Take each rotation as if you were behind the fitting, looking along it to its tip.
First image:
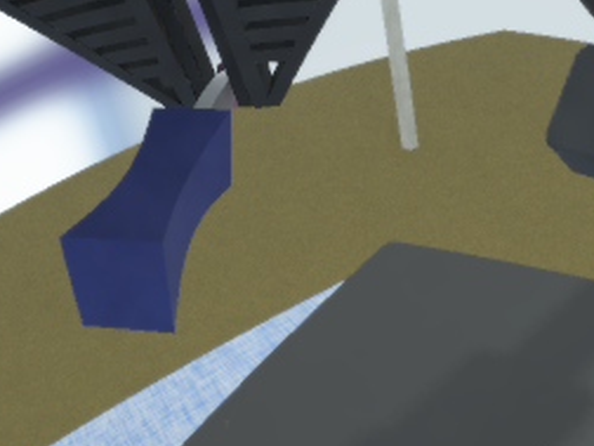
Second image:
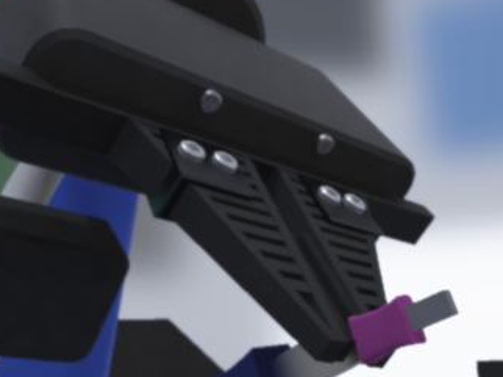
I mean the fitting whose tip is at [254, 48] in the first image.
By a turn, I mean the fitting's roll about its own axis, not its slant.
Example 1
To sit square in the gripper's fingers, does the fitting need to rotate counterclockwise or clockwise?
Counterclockwise
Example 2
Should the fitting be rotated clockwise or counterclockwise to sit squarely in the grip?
Counterclockwise
